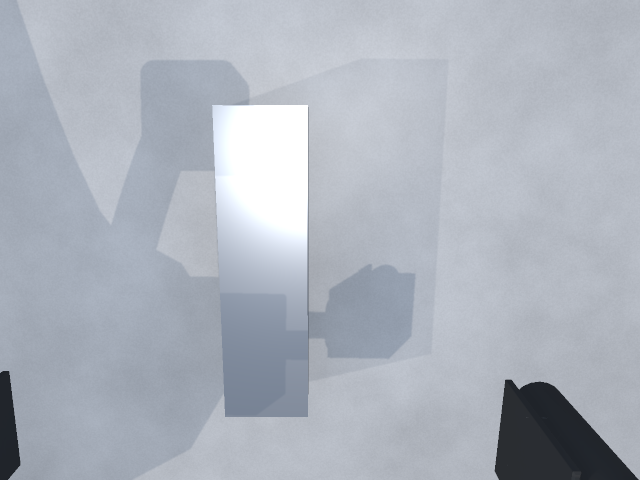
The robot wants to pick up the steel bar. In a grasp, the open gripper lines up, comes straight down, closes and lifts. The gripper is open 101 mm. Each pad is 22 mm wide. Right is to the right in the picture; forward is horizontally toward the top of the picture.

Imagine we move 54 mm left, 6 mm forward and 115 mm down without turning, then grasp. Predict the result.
A finger hits the steel bar on the way in.

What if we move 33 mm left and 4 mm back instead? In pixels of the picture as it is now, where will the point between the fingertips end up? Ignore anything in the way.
(100, 438)

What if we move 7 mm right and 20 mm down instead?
(297, 376)

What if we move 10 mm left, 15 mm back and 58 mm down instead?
(248, 361)

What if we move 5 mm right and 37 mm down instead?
(289, 346)
